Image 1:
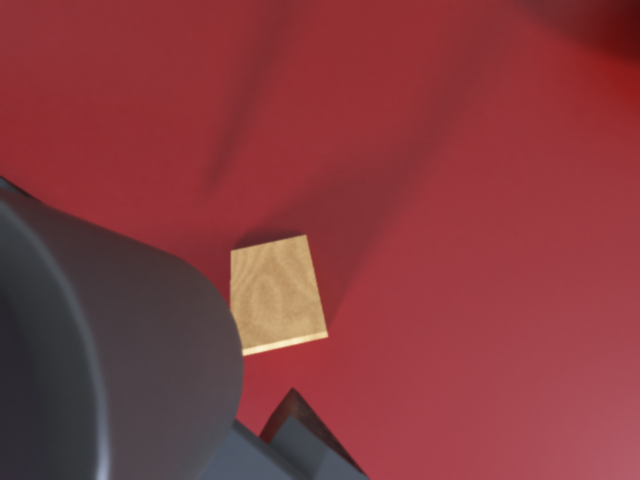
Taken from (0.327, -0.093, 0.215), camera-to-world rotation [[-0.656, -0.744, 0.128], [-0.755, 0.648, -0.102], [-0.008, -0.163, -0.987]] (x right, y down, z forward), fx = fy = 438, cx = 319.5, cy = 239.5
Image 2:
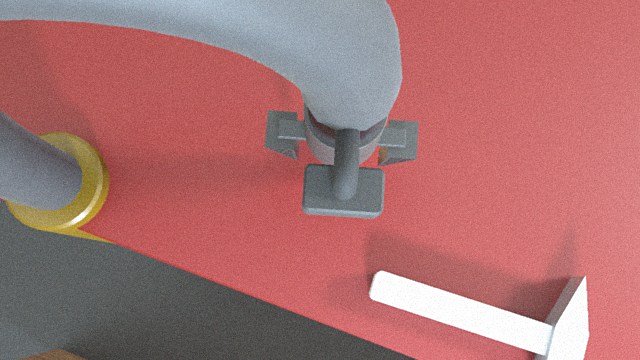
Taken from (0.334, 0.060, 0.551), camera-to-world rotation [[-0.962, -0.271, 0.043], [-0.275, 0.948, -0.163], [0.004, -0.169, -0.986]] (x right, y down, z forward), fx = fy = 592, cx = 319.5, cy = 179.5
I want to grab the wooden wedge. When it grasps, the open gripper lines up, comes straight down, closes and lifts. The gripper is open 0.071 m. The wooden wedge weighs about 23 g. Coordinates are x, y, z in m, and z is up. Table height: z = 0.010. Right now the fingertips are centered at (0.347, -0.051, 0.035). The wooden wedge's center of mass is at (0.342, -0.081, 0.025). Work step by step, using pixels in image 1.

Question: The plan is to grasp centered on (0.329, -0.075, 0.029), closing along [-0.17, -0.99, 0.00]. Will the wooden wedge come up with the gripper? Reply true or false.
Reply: Open fingertips: (213, 383) and (360, 293)
Their height above the table: 0.019 m
Way in: clear.
The fingers overlap it by 0.024 m from their tips.
Width at the pads: 0.038 m
Once gripped, the pads press on it about 10° from head-on.
Weight: about 23 g
Center of mass: (278, 304), 0.014 m horizontally from the middle of where it's gripped
The pads can hold that.
Answer: true
